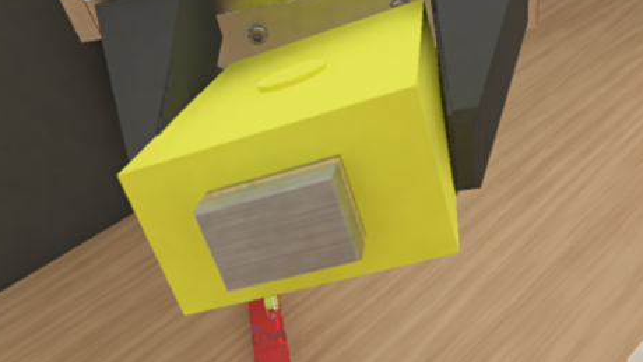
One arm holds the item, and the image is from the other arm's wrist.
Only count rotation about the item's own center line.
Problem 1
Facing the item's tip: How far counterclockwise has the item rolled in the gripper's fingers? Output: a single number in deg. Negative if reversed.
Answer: 8
